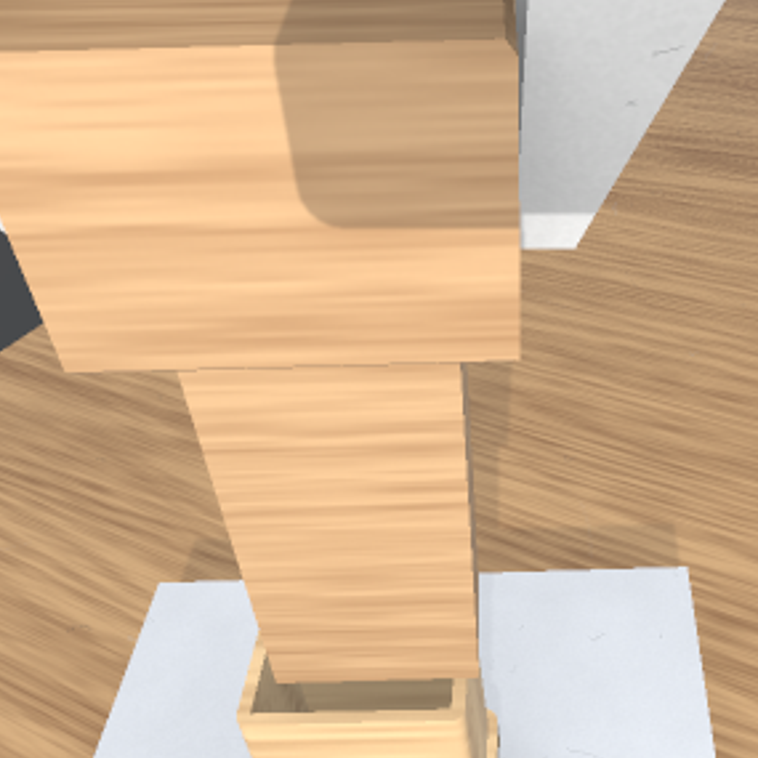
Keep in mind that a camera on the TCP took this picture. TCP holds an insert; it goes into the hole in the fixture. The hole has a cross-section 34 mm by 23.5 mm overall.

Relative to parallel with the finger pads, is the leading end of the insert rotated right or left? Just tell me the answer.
Right

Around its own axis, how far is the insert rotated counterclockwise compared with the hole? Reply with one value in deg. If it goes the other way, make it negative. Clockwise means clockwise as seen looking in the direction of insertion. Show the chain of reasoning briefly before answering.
Across its leading end, its midline runs from [284, 626] to [478, 621]
Matched to the hole, that would run from [285, 623] to [478, 624]
So it's rolled about 3° counterclockwise
=> 3

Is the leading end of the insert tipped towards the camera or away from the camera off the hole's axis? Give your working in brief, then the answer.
Leading end at [381, 624]
50 mm back along its center line: [344, 404]
If it were straight, that would be at [328, 384]
The difference has a component of 21.9 px towards the camera
At about 4.22 px/mm, that's 21.9 / 4.22 = 5.2 mm
Its top leans asin(5.2 / 50) = 6° that way, so its leading end points away from the camera
=> Away

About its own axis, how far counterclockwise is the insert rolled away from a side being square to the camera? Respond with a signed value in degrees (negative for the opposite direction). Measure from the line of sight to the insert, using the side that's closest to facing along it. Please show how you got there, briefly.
Across its leading end, its midline runs from [284, 626] to [478, 621]
Square to the camera, that would run from [284, 642] to [476, 606]
So it's rolled about 11° clockwise
=> -11

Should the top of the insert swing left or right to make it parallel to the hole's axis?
Left

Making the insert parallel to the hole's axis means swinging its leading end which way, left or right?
Right

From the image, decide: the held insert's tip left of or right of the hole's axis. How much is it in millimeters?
Right, 5.0 mm

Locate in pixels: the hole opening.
[359, 656]

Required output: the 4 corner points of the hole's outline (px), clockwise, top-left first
[276, 608], [459, 603], [451, 709], [250, 713]

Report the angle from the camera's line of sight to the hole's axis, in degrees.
41 deg

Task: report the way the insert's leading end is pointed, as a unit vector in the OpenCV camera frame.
[0.02, 0.69, 0.73]

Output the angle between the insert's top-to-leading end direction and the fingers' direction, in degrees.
19 deg

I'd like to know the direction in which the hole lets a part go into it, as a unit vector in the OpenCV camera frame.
[0.07, 0.75, 0.66]

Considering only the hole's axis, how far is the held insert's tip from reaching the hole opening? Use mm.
8.6 mm

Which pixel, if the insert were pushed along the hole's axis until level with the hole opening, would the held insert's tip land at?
[388, 656]
